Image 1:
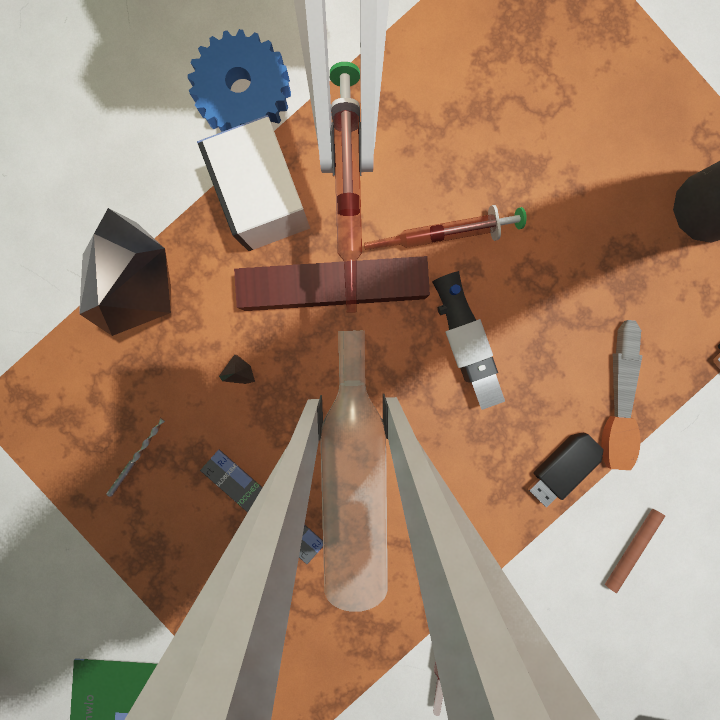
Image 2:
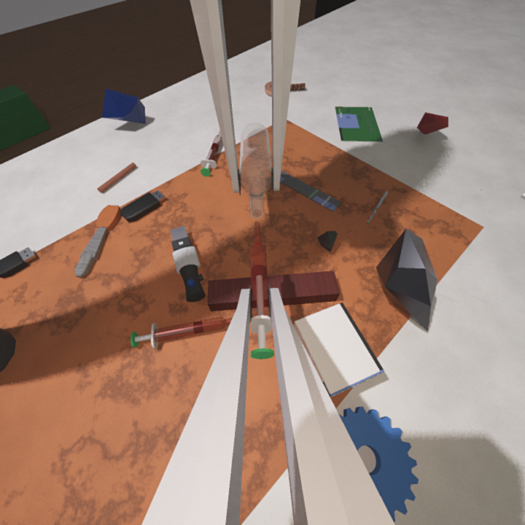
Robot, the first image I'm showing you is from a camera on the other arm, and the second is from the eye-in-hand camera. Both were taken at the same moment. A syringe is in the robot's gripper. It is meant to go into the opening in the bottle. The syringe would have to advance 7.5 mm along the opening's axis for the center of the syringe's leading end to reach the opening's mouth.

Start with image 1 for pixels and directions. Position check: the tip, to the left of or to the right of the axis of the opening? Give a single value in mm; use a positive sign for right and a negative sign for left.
0.2
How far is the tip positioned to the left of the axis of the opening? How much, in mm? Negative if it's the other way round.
-0.2
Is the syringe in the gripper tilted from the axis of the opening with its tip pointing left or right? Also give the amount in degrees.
1° right
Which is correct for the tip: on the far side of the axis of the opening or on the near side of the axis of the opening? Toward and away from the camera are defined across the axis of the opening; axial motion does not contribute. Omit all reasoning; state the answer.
Far side
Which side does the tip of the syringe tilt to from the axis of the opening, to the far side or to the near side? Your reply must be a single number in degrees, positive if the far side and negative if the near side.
0
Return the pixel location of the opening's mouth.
(351, 330)
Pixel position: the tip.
(351, 312)
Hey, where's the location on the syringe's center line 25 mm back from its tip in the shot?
(349, 248)
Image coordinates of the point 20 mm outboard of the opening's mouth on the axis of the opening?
(350, 279)
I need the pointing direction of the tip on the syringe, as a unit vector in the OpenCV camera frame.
[0.03, 1.00, 0.08]
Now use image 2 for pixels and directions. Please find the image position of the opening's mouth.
(256, 213)
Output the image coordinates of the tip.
(257, 223)
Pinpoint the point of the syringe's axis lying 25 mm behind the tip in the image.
(258, 251)
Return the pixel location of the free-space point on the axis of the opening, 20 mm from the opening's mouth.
(257, 234)
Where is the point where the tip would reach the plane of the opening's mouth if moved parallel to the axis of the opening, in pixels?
(256, 216)
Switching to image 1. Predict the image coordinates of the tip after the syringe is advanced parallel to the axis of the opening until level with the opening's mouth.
(351, 330)
